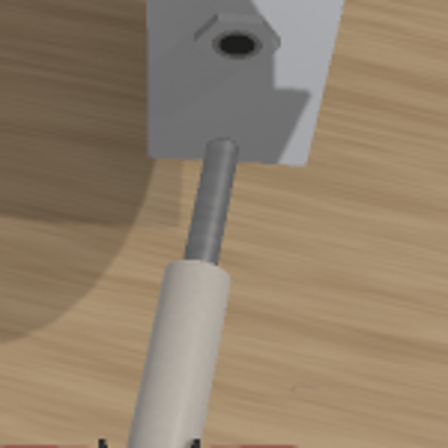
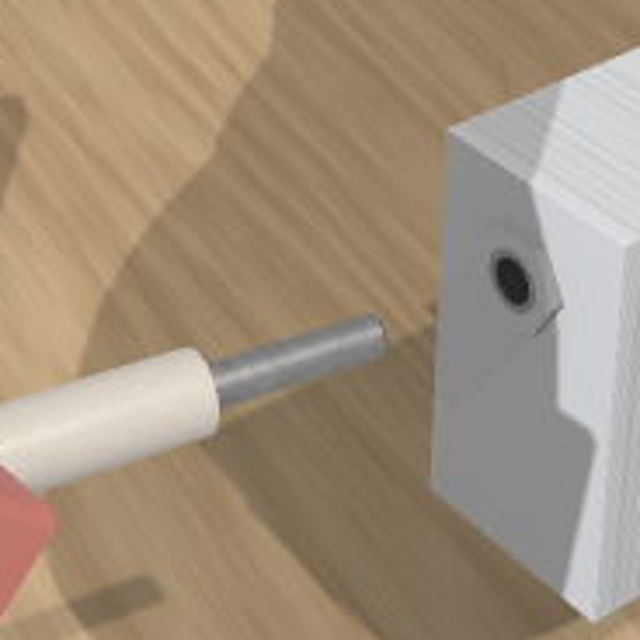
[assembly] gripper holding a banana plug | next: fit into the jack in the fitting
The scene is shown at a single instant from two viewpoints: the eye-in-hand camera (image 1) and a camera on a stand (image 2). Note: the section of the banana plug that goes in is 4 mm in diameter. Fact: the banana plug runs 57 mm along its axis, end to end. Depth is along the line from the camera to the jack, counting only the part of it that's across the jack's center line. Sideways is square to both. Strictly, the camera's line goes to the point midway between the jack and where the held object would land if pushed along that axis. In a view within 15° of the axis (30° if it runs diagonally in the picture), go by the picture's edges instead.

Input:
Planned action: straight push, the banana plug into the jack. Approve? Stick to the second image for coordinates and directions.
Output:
Not yet. Tilt the banana plug's tail end 7 degrees toward the bottom of the picture and 4 degrees nearer to the camera, pivoting on its tip. Move the banana plug 0.9 mm toward the bottom of the picture and 1.0 mm nearer to the camera. Then slide it straight in.
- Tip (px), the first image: [223, 143]
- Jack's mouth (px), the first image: [237, 44]
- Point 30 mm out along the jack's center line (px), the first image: [231, 260]
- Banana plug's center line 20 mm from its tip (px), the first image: [194, 291]
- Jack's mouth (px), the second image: [512, 281]
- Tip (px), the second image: [379, 333]
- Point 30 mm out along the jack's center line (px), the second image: [247, 408]
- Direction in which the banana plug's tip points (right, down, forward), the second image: [0.84, -0.16, 0.52]
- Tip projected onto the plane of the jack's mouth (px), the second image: [503, 274]
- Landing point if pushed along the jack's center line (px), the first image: [226, 44]
